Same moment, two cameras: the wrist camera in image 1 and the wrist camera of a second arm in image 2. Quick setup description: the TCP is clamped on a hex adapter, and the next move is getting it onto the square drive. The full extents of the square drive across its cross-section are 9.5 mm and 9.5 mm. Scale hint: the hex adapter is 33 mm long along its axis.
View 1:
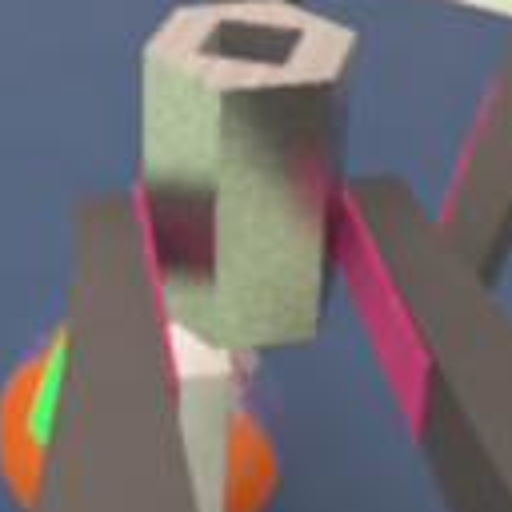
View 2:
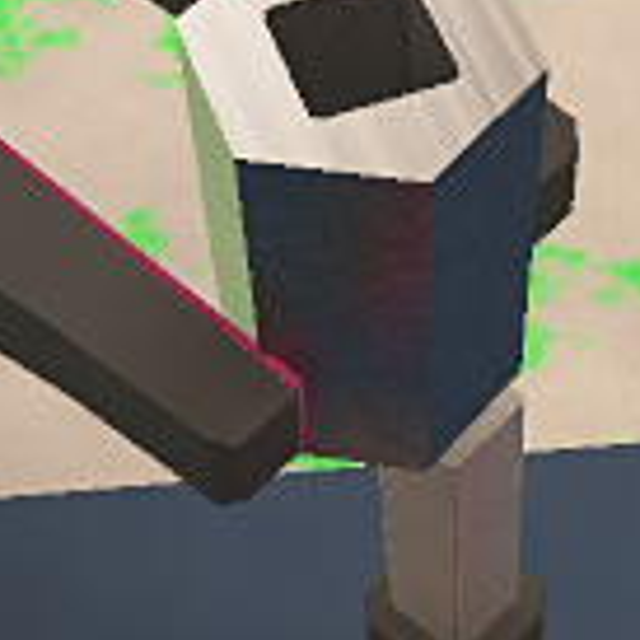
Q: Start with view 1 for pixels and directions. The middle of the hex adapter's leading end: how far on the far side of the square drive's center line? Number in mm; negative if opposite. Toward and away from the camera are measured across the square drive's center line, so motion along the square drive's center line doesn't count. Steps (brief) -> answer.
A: View 1: bottom at (242, 291), square drive at (188, 349)
View 2: bottom at (372, 353), square drive at (448, 403)
Let g be the gap along the axis, d the offset away from view 1's camera, and s the offset to the right in view 1
s ≈ 6.2 mm
In view 1 it looks 7.0 mm out along the axis: 0.74 g + 0.67 d - 0.02 s = 7.0
In view 2 it looks 4.1 mm out along the axis: 0.56 g - 0.68 d - 0.47 s = 4.1
Solving: g = 10.9 mm, d = -1.4 mm
So: -1.4
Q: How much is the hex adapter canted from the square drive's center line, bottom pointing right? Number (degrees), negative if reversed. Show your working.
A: Bottom at (242, 291)
30 mm back along its center line: (250, 67)
If it were straight, that would be at (255, 72)
The difference has a component of 5.3 px left
At about 9.28 px/mm, that's 5.3 / 9.28 = 0.6 mm
Its rear end leans asin(0.6 / 30) = 1° that way, so its bottom points right
So: 1
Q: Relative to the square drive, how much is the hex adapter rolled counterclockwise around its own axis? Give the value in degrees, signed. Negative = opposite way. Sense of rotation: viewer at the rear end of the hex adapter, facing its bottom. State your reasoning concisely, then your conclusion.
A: Across its bottom, its midline runs from (161, 274) to (326, 308)
Matched to the square drive, that would run from (157, 297) to (325, 284)
So it's rolled about 26° clockwise
So: -26
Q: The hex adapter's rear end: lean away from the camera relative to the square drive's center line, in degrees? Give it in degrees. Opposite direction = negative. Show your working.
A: Bottom at (242, 291)
30 mm back along its center line: (250, 67)
If it were straight, that would be at (255, 72)
The difference has a component of 4.4 px away from the camera
At about 4.41 px/mm, that's 4.4 / 4.41 = 1.0 mm
Its rear end leans asin(1.0 / 30) = 2° that way, so its bottom points towards the camera
So: 2
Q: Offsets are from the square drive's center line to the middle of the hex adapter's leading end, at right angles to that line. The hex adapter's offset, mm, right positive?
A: 6.2 mm
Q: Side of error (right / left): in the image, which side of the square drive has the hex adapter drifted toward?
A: Right
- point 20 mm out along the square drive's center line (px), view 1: (193, 218)
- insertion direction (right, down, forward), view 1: [-0.01, 0.89, 0.45]
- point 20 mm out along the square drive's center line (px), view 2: (443, 250)
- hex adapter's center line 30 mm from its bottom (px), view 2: (361, 80)
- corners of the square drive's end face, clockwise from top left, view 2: (368, 406), (445, 338), (528, 399), (452, 470)
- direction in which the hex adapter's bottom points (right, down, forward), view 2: [-0.01, 0.47, 0.88]
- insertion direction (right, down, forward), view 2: [0.03, 0.48, 0.88]
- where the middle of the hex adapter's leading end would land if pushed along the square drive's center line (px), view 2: (379, 429)
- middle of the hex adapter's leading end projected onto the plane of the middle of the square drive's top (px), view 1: (237, 359)
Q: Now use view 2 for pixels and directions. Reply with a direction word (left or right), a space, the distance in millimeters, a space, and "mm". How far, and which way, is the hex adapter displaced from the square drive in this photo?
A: left 5.9 mm
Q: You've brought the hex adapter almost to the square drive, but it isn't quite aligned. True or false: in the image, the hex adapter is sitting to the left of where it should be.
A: True
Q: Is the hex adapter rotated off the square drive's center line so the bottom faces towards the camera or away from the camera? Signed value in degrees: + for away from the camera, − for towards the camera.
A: 1
